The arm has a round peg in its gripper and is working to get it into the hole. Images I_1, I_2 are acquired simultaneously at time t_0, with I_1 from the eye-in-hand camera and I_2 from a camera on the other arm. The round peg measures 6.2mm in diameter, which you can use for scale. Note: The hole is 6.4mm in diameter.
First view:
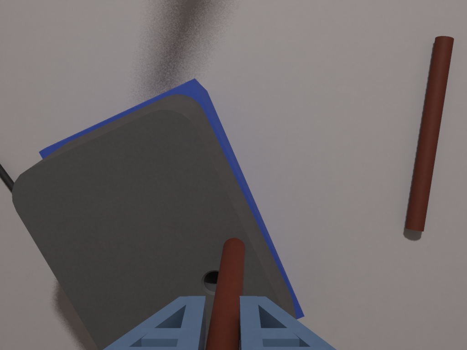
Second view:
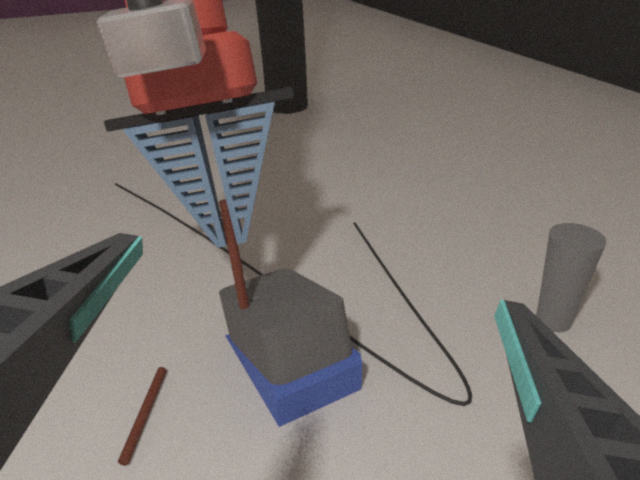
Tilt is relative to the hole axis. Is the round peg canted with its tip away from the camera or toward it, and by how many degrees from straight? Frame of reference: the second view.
Tip away from the camera, 2°
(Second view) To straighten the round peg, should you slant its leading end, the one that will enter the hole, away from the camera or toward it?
toward
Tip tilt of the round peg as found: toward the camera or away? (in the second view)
As found, the tip is tilted 2° away from the camera.
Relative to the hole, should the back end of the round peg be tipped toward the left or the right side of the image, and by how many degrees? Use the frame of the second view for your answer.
Toward the left side, 2 degrees
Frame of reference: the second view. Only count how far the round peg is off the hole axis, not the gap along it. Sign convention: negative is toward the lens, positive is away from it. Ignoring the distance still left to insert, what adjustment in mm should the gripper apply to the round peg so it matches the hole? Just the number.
9.6
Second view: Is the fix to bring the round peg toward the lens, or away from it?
Away from the lens, 9.6 mm.
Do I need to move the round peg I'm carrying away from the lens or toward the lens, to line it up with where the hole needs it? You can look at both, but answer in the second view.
I need to move it away from the lens.
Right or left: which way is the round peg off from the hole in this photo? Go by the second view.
It's off to the left.
